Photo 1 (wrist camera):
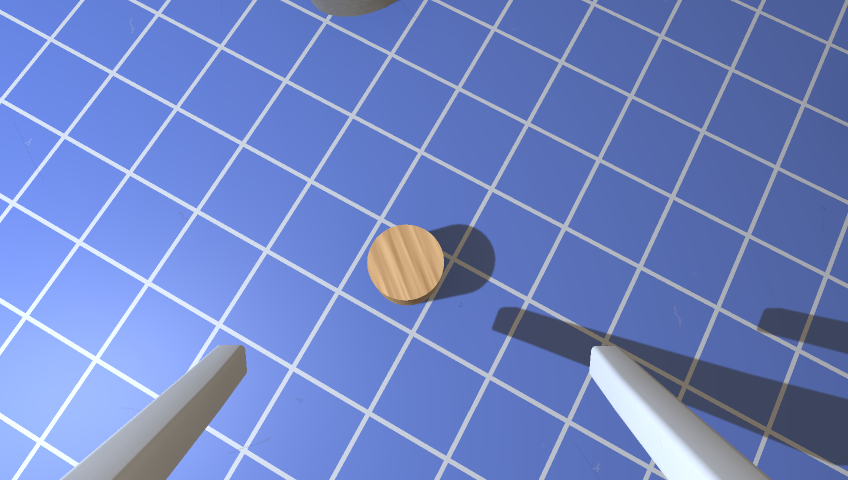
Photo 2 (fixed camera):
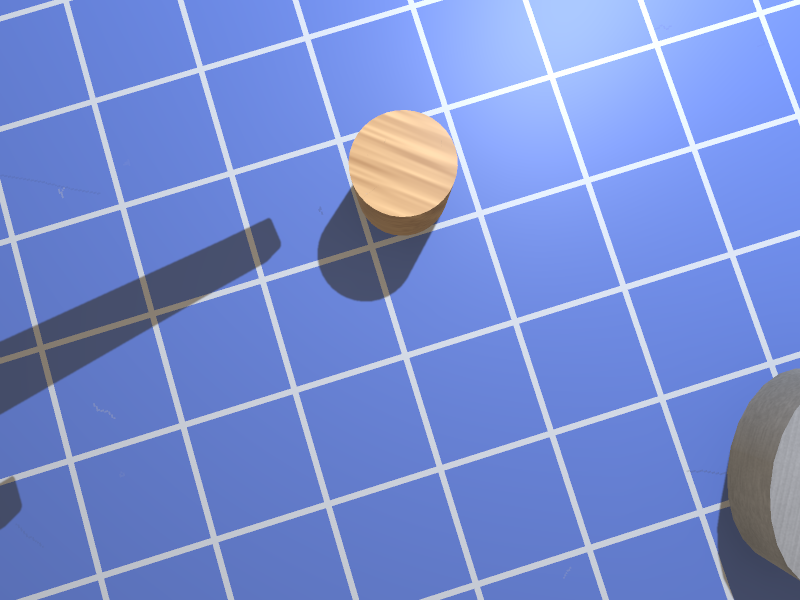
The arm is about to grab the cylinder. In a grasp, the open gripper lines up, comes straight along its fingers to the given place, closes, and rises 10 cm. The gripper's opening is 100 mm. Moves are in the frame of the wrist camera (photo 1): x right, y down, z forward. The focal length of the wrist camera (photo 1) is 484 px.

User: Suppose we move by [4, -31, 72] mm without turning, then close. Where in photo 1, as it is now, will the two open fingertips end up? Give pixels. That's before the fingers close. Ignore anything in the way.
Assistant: [314, 249] and [541, 250]

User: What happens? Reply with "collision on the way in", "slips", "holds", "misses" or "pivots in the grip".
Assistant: misses

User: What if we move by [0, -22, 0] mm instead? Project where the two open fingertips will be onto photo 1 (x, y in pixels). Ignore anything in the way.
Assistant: [246, 283] and [590, 284]

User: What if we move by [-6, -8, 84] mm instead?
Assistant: [300, 299] and [516, 299]

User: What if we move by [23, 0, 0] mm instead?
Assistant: [325, 360] and [668, 361]

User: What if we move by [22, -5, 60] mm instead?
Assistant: [352, 311] and [593, 312]
